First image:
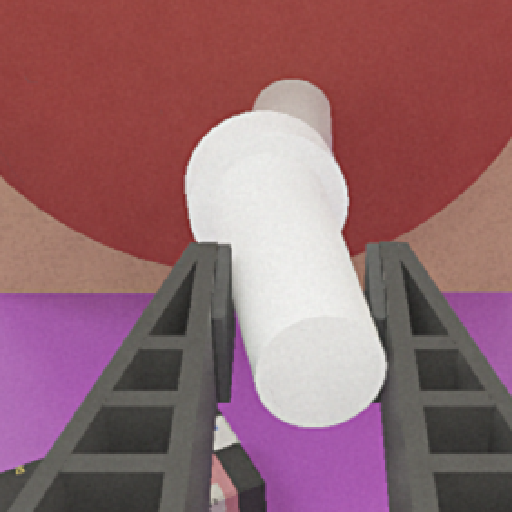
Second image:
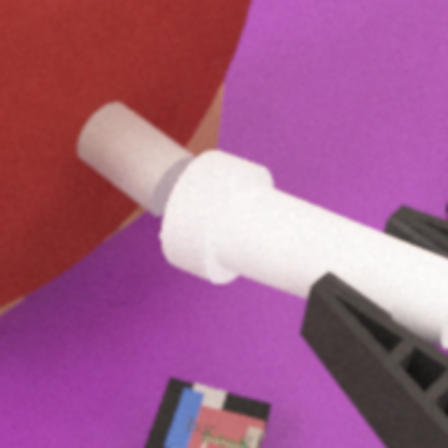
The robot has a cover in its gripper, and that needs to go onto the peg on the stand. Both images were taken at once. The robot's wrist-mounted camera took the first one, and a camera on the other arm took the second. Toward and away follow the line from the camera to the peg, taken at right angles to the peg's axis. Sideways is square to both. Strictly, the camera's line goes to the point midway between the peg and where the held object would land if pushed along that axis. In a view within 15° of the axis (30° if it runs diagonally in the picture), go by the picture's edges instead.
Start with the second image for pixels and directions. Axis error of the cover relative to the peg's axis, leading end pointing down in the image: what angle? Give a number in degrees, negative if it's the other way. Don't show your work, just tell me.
13

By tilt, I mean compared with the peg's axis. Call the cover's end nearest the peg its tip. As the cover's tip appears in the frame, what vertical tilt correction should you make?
Tip tilted up

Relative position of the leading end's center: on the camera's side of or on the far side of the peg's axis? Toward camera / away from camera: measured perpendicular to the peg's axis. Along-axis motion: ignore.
camera's side

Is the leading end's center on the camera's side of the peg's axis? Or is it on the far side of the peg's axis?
camera's side
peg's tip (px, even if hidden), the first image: [291, 175]
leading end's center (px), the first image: [261, 183]
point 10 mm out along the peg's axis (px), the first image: [291, 204]
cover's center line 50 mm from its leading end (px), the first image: [303, 316]
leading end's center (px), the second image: [197, 208]
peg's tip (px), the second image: [174, 186]
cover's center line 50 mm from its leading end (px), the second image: [395, 285]
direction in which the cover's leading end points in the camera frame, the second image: [-0.82, -0.26, 0.51]
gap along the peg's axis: 1.18 cm
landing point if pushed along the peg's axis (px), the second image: [159, 180]
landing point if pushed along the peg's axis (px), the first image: [263, 150]
